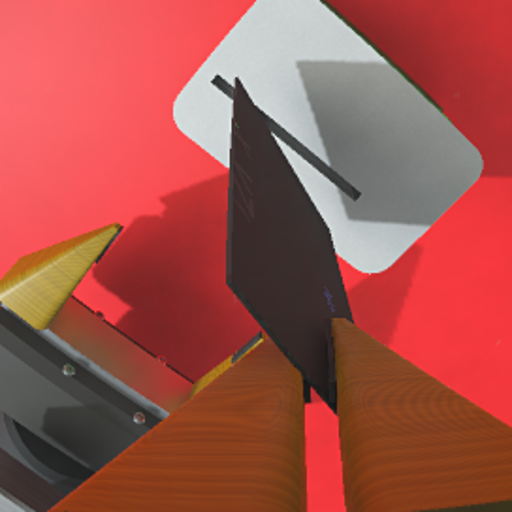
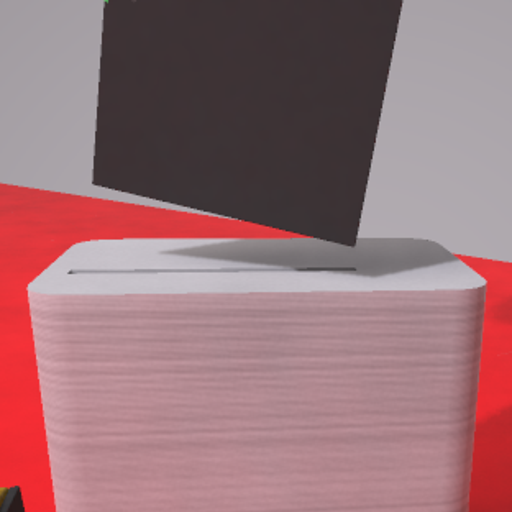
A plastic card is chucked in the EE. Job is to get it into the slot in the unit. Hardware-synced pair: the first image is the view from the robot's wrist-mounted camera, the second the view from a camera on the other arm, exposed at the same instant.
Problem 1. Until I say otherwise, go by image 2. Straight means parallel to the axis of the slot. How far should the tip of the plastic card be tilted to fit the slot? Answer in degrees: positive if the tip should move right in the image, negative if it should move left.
+9°
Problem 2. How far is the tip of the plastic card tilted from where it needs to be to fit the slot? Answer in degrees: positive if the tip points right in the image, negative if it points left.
-9°
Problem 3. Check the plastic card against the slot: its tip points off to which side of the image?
Left
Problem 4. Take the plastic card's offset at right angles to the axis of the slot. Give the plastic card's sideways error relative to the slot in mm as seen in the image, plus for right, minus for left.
+1.3 mm
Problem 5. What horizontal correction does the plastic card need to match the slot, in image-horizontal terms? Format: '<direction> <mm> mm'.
left 1.3 mm
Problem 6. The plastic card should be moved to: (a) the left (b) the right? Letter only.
a
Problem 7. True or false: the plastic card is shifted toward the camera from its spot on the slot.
True
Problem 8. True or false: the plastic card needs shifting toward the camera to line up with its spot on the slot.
False
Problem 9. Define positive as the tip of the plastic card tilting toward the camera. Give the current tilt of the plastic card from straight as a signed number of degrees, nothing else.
-3
